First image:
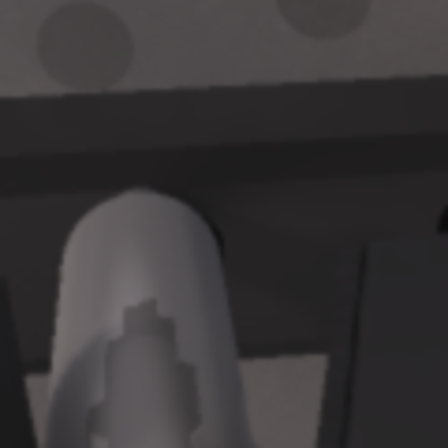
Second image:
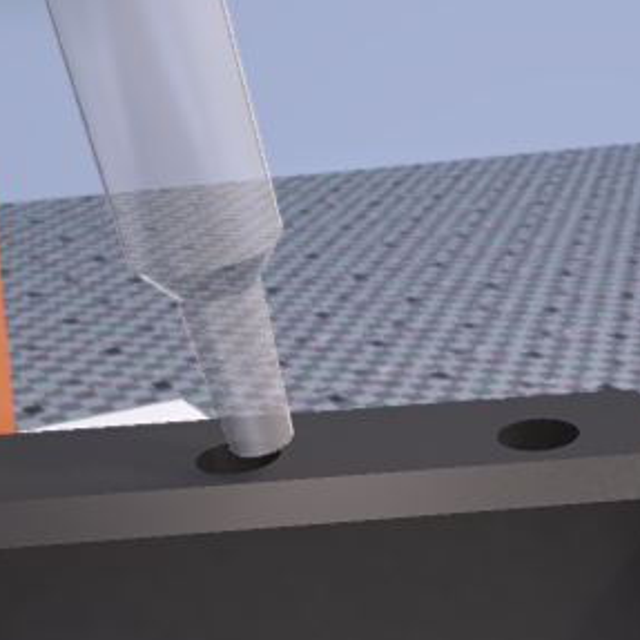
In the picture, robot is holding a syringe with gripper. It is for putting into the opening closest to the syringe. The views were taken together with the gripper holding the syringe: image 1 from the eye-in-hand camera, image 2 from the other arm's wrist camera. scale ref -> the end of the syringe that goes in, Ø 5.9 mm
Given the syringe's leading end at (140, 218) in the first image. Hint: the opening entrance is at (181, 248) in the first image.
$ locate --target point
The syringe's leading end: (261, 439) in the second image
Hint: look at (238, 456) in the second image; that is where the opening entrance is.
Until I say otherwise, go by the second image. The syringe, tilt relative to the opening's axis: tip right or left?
right

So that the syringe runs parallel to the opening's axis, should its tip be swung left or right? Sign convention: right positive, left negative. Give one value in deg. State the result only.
-7

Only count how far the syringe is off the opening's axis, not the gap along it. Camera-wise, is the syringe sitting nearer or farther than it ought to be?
nearer

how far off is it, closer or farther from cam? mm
closer, 4 mm

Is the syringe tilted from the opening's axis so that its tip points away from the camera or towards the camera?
away

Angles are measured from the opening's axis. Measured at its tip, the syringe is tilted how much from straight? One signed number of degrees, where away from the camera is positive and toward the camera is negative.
+6°

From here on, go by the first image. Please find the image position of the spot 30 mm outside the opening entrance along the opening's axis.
(150, 412)

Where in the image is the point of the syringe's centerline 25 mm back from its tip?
(143, 300)

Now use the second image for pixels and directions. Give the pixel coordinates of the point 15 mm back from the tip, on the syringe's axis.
(208, 252)

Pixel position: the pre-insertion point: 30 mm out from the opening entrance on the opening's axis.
(182, 59)

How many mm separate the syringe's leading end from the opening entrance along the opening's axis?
3 mm

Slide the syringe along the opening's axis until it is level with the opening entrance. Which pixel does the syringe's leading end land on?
(266, 474)

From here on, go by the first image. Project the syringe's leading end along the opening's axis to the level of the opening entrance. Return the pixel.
(143, 206)

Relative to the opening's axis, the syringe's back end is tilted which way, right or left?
right

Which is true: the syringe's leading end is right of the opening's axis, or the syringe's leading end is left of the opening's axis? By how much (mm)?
4 mm left
